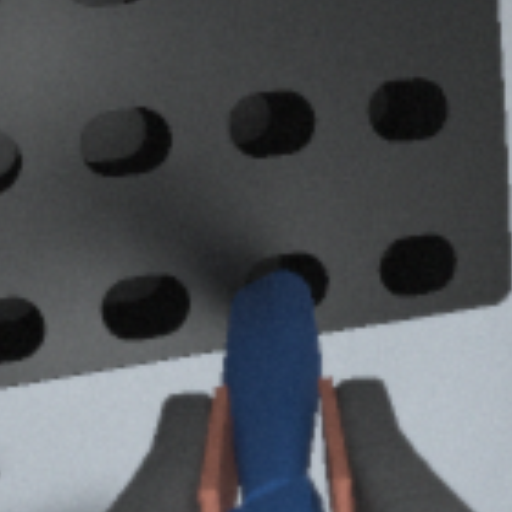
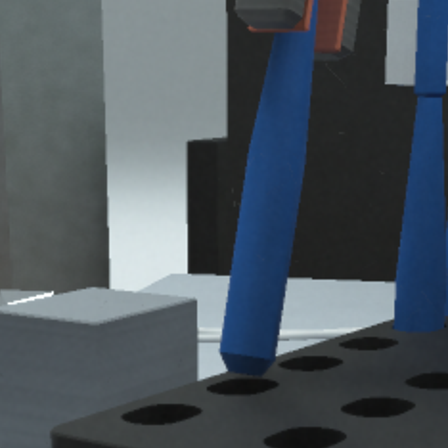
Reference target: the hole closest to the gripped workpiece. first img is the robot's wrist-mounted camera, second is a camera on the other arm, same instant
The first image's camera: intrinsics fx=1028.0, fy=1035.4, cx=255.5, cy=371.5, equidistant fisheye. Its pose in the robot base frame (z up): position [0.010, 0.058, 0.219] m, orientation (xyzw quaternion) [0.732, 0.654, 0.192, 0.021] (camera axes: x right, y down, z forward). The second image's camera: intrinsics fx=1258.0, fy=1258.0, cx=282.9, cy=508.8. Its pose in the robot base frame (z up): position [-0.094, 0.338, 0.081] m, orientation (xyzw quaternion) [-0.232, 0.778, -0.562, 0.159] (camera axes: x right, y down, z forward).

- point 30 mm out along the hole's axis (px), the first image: (333, 319)
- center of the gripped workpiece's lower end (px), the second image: (244, 374)
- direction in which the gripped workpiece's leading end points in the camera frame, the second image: [-0.15, 0.98, 0.09]
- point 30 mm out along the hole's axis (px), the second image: (243, 248)
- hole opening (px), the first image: (286, 285)
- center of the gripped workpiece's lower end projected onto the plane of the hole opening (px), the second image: (244, 381)
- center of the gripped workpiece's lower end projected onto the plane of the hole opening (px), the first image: (268, 298)
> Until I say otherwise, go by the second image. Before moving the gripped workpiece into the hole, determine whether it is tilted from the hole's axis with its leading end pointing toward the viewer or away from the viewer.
toward
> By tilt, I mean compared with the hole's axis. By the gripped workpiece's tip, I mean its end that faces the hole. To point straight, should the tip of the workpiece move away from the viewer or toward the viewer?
away
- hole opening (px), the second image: (243, 386)
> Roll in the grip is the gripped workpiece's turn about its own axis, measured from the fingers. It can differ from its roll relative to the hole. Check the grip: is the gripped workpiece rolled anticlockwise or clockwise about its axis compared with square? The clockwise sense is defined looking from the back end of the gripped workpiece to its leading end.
anticlockwise
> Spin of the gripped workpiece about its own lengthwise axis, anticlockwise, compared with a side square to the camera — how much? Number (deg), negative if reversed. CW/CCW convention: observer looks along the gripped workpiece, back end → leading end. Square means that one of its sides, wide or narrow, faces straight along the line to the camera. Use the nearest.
-10
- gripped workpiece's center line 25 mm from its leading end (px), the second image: (261, 262)
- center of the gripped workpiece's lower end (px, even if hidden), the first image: (270, 300)
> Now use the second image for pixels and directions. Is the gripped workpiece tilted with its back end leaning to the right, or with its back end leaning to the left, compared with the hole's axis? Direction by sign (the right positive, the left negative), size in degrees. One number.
8
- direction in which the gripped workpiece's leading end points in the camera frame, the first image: [0.01, -0.31, 0.95]
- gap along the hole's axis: 0.17 cm
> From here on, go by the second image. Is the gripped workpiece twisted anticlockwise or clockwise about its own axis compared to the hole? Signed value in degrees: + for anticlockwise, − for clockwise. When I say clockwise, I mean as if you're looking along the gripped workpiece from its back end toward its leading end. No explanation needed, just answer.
22
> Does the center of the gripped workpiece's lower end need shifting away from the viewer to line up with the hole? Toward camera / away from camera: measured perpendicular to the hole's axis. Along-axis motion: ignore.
no
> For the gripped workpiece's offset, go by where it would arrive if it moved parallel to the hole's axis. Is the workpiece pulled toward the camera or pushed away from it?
pushed
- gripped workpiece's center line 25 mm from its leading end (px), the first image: (271, 334)
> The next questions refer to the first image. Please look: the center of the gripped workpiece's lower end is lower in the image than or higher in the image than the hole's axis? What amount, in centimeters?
lower, 0.26 cm
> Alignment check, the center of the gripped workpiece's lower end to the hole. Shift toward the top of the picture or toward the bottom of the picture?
up
